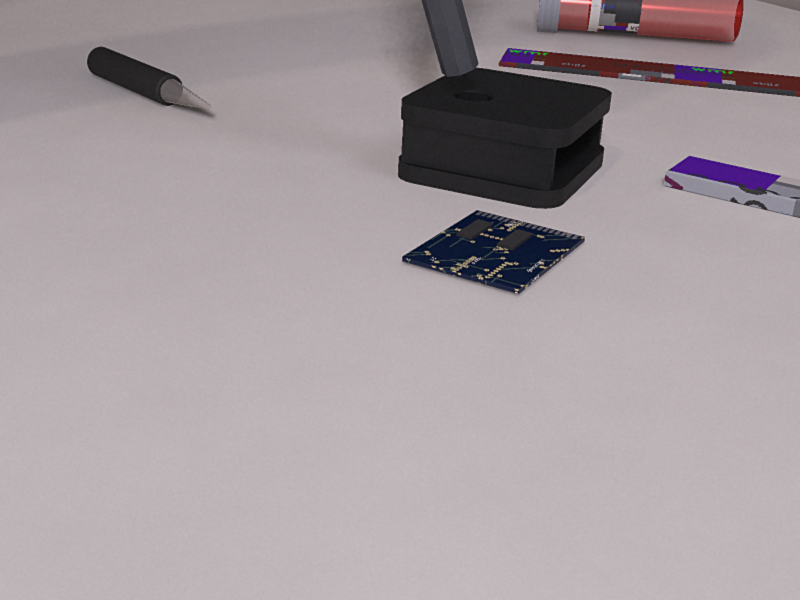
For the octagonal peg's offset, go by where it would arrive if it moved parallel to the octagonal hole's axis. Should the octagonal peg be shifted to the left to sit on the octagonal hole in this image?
No
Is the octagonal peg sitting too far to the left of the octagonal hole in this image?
Yes
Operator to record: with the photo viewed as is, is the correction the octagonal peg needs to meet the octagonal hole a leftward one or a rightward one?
Rightward
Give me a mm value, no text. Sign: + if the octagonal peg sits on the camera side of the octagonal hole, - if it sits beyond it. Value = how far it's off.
2.9
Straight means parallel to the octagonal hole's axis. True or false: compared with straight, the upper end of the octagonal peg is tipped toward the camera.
True
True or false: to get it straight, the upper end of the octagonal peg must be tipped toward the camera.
False
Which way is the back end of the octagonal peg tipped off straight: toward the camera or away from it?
The back end is tipped toward the camera.
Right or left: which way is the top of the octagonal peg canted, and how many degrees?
Left, 19 degrees
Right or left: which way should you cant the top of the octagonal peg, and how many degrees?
Right, 19 degrees
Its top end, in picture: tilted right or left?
left
